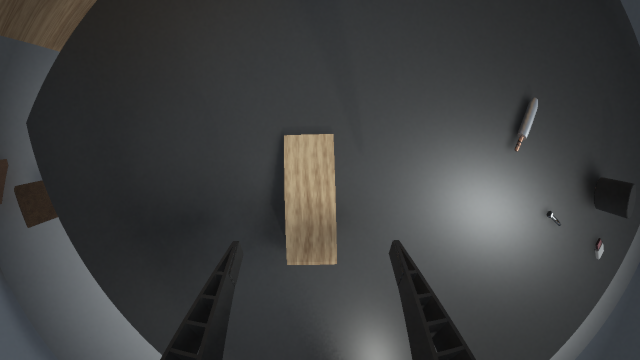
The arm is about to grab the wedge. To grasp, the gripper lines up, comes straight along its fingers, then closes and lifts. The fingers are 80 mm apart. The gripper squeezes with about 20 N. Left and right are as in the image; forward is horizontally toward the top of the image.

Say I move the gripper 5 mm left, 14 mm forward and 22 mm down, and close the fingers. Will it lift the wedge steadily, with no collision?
Yes

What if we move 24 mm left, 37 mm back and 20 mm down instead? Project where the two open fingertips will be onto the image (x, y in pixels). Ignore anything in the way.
[223, 283] and [340, 287]

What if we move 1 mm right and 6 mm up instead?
[239, 252] and [395, 251]

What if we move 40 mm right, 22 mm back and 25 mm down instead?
[316, 263] and [430, 256]

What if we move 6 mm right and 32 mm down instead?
[263, 228] and [384, 227]

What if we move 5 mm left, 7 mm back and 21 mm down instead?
[244, 244] and [372, 244]

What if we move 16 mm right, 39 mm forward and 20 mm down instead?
[273, 171] and [409, 171]
